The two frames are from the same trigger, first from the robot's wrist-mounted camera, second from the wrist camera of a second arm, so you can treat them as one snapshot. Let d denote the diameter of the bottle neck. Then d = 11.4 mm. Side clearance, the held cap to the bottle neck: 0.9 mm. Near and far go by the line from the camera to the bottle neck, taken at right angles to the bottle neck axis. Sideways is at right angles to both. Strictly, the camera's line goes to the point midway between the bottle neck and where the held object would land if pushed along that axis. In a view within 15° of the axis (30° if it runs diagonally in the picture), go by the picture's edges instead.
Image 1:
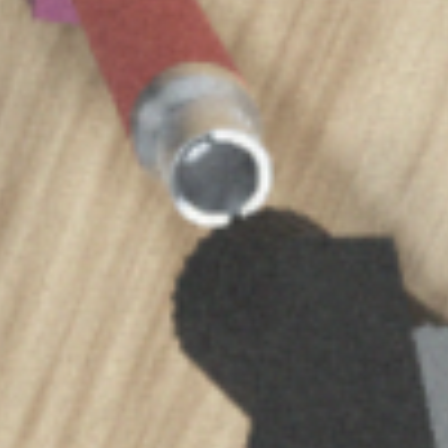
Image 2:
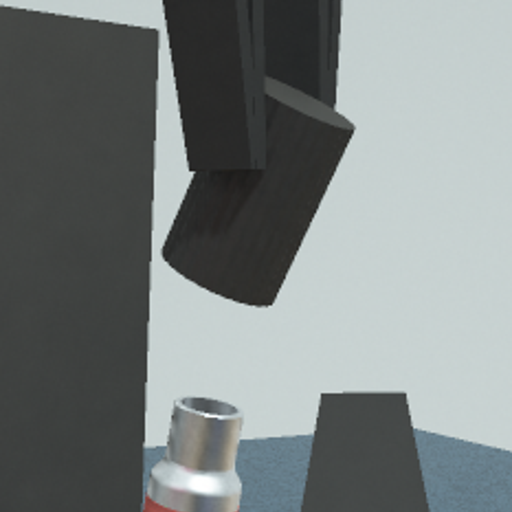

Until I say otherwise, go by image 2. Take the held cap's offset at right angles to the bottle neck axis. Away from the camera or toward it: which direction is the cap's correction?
Away from the camera.

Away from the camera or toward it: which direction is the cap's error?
Toward the camera.

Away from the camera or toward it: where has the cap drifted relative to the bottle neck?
Toward it

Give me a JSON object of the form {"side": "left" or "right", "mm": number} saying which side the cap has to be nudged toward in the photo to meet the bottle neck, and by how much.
{"side": "right", "mm": 2.3}

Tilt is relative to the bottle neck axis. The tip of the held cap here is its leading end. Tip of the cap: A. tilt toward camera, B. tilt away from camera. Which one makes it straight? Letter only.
A

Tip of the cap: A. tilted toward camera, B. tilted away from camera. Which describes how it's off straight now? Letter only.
B

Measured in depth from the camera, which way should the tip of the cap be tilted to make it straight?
Toward the camera

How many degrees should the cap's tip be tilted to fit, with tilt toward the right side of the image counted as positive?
14°
